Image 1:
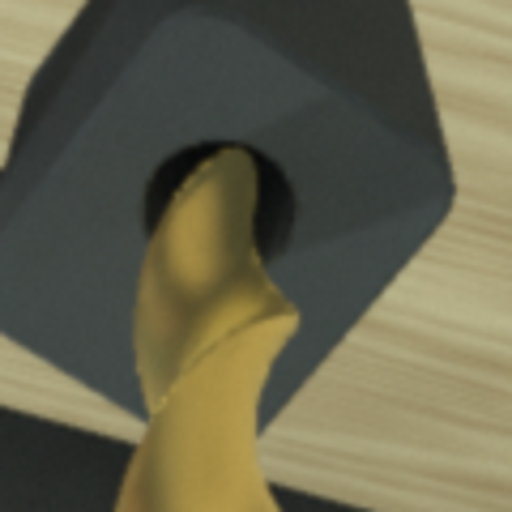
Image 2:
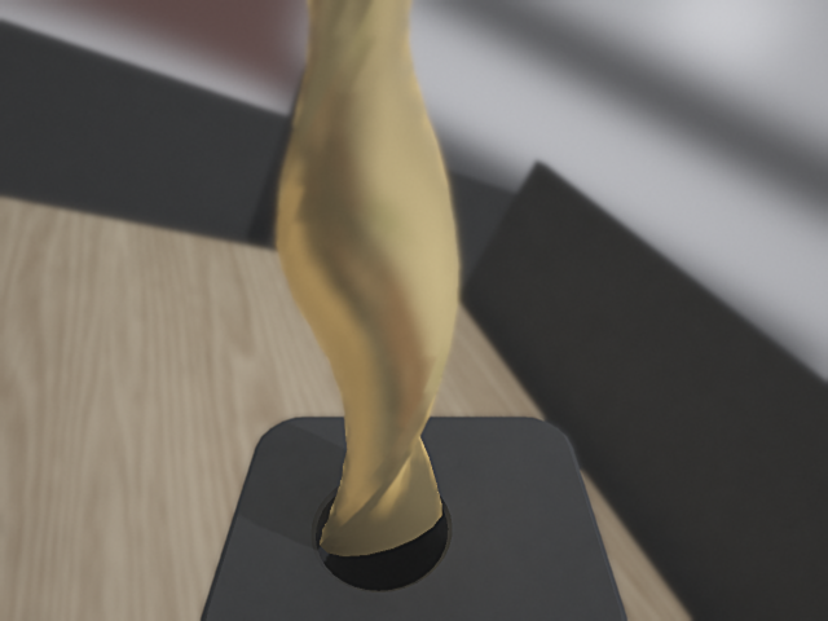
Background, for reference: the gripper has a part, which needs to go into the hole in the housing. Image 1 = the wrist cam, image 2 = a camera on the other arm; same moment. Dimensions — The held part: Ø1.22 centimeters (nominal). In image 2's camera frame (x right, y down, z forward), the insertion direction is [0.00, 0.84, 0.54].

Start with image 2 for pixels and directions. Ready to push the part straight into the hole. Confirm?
Yes. It's lined up and straight, so slide it straight in.
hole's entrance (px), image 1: (219, 211)
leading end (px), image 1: (219, 213)
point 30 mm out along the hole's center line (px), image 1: (215, 403)
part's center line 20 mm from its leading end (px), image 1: (216, 332)
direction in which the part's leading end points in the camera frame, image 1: [0.01, -0.39, 0.92]
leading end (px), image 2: (382, 524)
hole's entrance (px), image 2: (382, 525)
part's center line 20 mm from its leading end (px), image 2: (375, 355)
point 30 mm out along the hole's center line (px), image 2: (368, 237)
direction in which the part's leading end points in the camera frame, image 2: [0.00, 0.84, 0.54]
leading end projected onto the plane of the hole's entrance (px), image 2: (382, 525)
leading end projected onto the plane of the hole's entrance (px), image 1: (219, 212)
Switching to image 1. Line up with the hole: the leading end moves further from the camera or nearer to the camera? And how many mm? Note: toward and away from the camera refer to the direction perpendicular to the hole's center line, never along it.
0 mm
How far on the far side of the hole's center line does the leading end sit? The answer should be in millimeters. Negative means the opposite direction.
0
